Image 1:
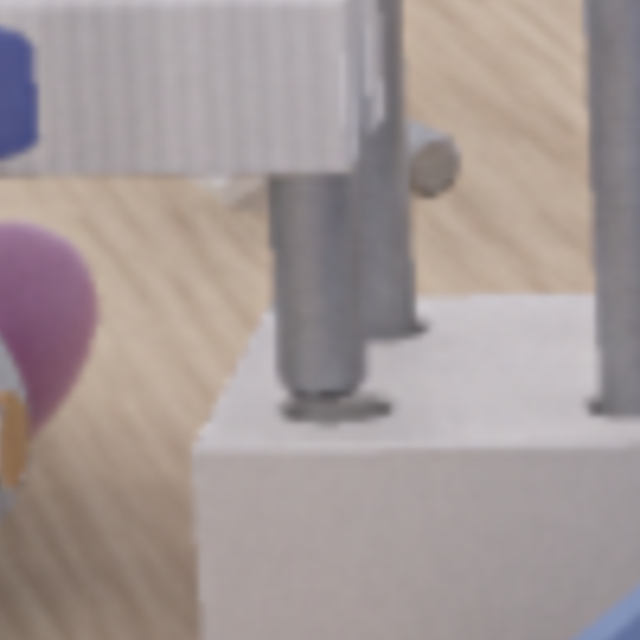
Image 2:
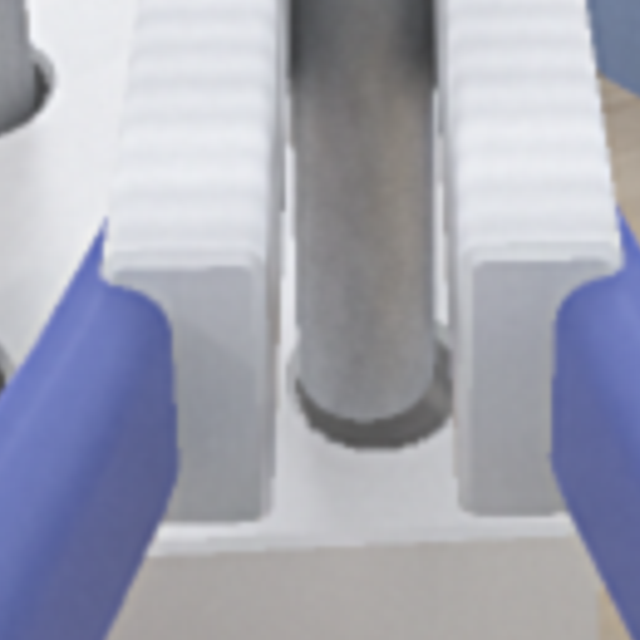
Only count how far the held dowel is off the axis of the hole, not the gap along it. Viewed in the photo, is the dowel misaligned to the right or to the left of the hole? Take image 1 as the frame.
Left
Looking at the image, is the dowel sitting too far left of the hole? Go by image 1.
Yes
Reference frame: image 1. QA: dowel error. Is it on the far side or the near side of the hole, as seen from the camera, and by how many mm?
Far side, 0.9 mm
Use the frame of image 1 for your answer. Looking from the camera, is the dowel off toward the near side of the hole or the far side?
Far side
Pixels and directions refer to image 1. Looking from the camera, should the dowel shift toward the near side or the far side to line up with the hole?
Near side
